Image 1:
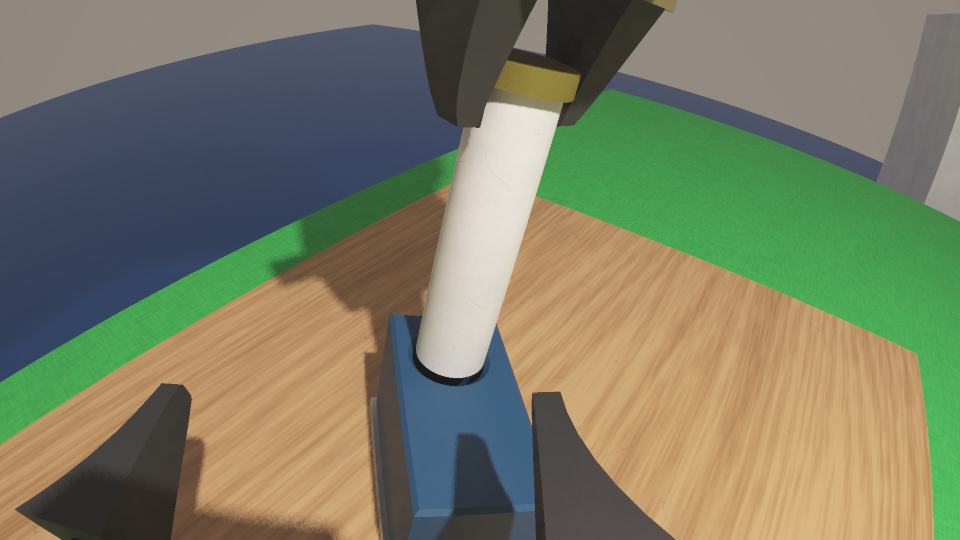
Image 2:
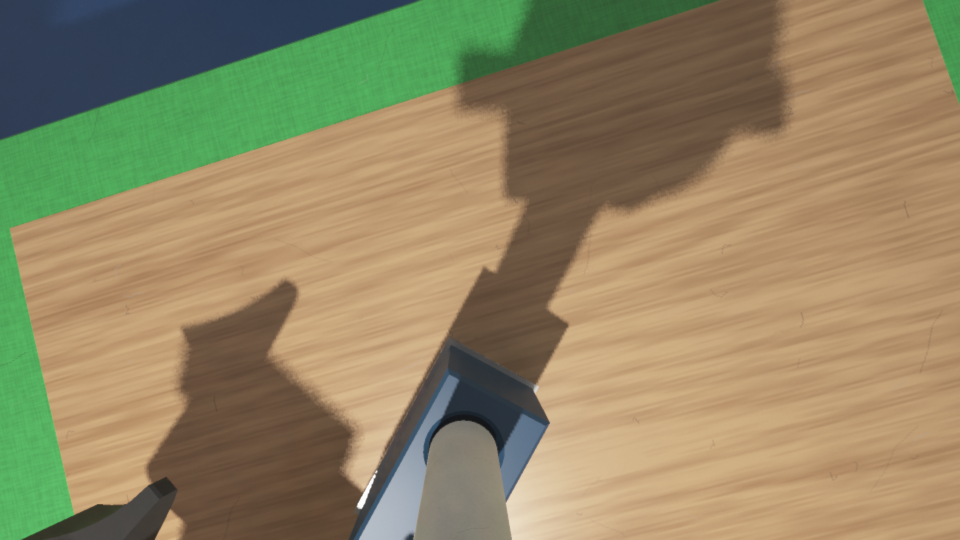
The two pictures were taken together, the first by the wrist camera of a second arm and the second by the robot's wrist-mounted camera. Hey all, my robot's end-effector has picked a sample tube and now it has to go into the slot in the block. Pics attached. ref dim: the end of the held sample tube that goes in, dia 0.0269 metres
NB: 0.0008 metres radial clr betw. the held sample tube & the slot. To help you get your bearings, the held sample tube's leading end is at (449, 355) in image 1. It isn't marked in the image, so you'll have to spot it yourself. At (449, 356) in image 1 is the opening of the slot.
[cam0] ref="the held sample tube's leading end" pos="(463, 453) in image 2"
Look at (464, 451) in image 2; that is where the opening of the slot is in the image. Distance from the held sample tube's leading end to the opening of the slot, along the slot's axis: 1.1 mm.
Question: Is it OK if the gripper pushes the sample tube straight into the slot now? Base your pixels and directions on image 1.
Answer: Yes. It's lined up and straight, so push it straight in.
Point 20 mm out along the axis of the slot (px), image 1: (459, 316)
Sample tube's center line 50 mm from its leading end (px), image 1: (478, 244)
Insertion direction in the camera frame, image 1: [-0.22, 0.83, 0.52]
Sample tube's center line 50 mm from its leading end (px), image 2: (462, 518)
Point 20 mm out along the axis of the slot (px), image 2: (464, 472)
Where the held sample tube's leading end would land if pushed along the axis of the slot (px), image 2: (463, 452)
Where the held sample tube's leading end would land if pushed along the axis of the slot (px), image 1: (449, 357)
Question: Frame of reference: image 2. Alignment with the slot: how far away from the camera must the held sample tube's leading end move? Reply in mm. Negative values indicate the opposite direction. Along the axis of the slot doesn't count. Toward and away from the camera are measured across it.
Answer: 0
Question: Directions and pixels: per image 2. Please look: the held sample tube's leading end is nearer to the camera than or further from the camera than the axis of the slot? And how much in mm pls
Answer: 0 mm
